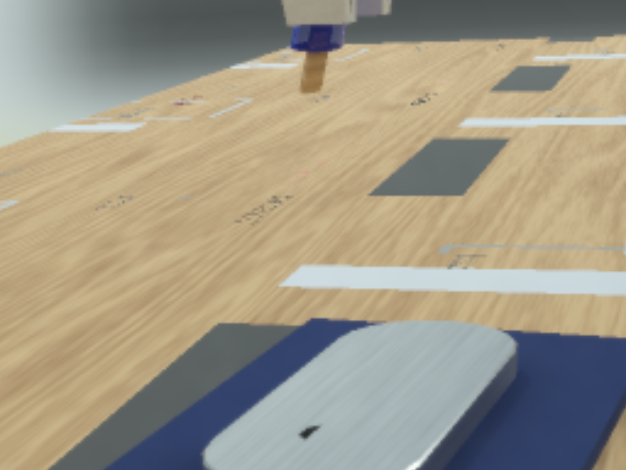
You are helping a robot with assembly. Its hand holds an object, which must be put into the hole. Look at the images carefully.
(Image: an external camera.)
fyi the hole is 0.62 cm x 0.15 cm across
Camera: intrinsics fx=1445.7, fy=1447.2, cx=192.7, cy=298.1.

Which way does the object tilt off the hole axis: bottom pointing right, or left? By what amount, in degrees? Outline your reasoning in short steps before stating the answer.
Bottom at (308, 92)
10 mm back along its center line: (321, 19)
If it were straight, that would be at (305, 17)
The difference has a component of 16.0 px right
At about 7.53 px/mm, that's 16.0 / 7.53 = 2.1 mm
Its top leans asin(2.1 / 10) = 12° that way, so its bottom points left
=> left, 12°
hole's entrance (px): (308, 431)
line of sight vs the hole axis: 70°
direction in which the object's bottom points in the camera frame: [-0.15, 0.92, 0.35]
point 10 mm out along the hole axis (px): (305, 365)
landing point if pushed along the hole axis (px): (321, 431)
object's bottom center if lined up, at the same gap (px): (294, 93)
